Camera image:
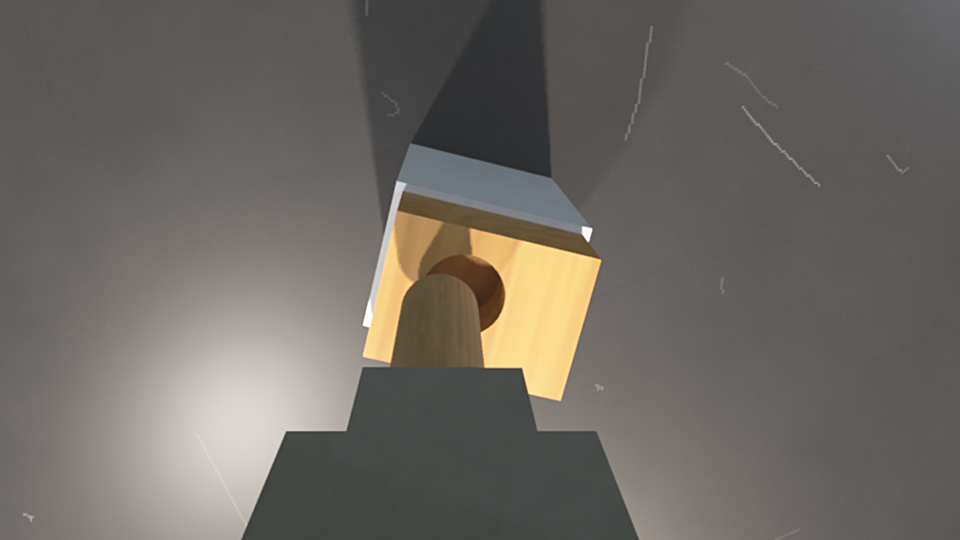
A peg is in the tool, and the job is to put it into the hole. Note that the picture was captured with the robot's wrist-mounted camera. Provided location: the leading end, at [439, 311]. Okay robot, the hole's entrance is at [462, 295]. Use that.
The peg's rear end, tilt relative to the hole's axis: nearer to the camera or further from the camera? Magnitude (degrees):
0.4 deg nearer
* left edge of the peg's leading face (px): [400, 312]
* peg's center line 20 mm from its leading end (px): [438, 341]
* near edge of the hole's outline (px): [462, 254]
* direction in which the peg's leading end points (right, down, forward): [-0.03, -0.23, 0.97]
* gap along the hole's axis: 9.2 mm
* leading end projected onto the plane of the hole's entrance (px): [439, 299]
